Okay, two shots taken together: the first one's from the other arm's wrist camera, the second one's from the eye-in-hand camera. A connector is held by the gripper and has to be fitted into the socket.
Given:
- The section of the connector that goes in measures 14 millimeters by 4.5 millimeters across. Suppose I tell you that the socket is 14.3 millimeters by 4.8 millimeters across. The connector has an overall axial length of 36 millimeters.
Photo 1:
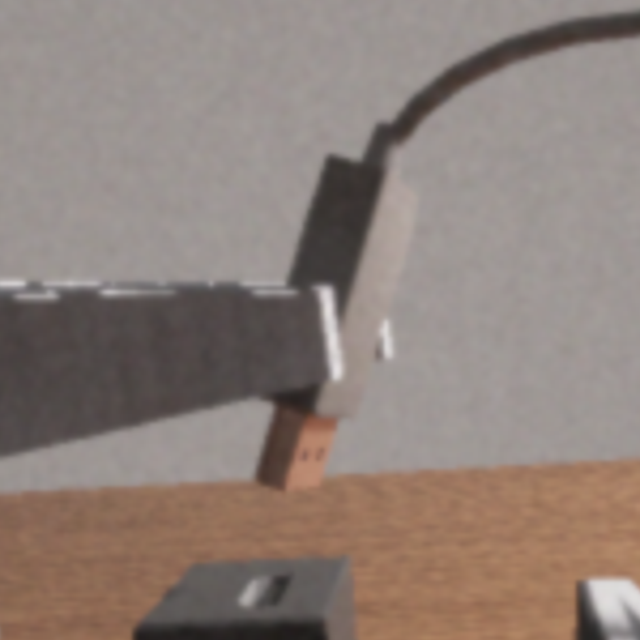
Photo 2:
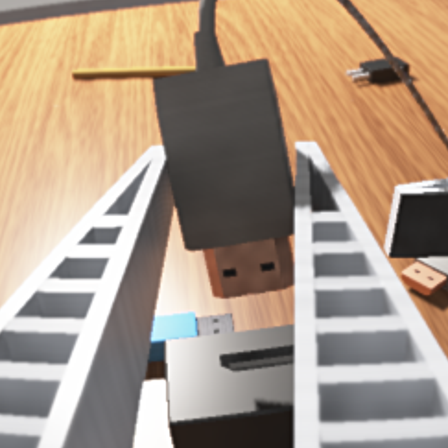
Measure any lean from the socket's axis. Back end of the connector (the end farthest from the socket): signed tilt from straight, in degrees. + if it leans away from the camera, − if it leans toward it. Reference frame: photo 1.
2°
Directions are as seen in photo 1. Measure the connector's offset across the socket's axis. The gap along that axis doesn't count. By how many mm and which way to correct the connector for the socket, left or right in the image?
3.0 mm left
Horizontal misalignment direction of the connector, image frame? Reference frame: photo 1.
right
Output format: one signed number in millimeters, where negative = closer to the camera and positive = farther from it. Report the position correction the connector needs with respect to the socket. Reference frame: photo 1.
0.6
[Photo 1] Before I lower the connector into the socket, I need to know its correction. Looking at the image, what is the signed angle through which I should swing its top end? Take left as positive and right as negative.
21°
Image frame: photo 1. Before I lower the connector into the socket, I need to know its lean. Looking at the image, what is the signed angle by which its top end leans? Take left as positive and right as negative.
-21°
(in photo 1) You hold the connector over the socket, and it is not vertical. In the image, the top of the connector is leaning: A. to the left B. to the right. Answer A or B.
B
